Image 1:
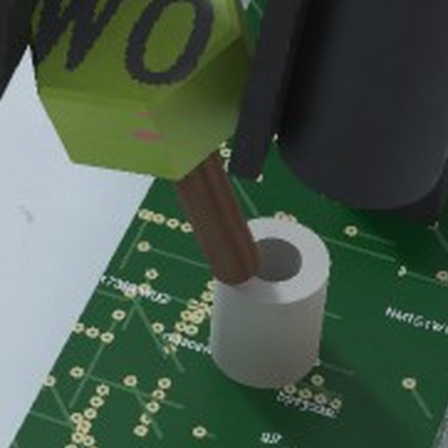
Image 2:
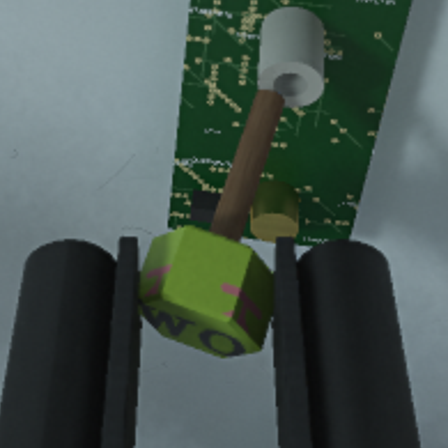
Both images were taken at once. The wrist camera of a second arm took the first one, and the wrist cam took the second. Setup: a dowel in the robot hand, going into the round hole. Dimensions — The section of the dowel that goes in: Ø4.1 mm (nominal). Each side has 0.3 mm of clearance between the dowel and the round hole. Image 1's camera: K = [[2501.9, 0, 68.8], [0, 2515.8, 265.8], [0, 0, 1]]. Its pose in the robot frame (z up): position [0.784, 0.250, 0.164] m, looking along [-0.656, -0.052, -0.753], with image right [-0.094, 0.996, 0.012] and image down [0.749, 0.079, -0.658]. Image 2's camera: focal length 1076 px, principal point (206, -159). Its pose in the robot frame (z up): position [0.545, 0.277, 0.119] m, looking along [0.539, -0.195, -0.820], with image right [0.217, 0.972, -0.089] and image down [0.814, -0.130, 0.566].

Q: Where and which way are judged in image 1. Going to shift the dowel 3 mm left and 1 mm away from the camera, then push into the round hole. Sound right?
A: No. That move goes the wrong way. Tilt the dowel's tail end 16.0° right and 10.1° away from the camera, pivoting on its tip. Move the dowel 3 mm right and 1 mm away from the camera. Then slide it straight in.
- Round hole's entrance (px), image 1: (273, 259)
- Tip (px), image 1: (235, 262)
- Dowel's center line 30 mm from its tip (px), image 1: (134, 30)
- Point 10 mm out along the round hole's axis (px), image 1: (283, 172)
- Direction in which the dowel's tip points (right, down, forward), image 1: [0.28, 0.52, 0.80]
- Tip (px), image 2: (270, 97)
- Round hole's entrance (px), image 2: (290, 84)
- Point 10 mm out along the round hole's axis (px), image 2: (288, 143)
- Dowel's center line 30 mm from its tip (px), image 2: (198, 314)
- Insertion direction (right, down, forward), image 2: [0.09, -0.57, 0.82]
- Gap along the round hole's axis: 1 mm
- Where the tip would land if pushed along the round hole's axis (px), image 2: (271, 93)
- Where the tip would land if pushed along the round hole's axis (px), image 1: (234, 269)
